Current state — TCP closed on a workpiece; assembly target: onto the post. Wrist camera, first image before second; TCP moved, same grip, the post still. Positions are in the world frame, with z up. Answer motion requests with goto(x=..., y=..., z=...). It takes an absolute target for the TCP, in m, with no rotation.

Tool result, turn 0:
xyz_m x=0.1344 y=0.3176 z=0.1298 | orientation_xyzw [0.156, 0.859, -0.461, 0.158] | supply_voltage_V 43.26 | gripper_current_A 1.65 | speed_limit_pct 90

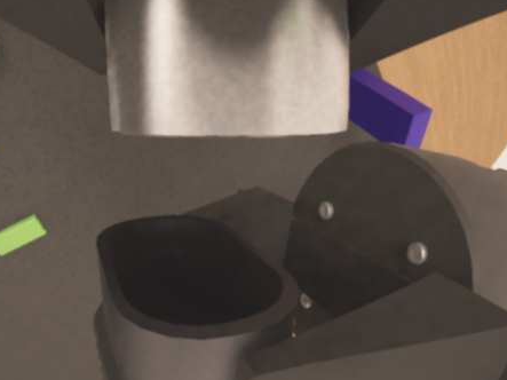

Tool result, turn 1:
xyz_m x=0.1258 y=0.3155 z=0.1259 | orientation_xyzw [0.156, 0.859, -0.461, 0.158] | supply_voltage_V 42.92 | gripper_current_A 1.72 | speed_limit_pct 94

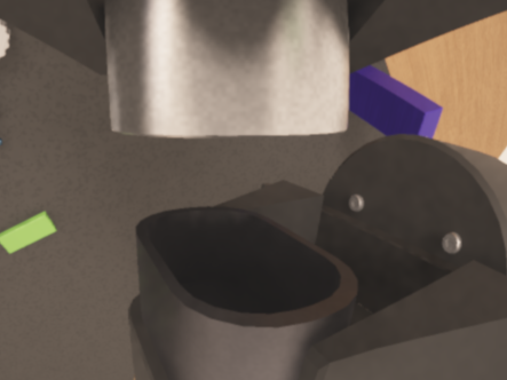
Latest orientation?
[0.156, 0.859, -0.461, 0.158]
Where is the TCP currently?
x=0.1258 y=0.3155 z=0.1259
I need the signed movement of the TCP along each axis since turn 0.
x=-0.0086 y=-0.0021 z=-0.0039
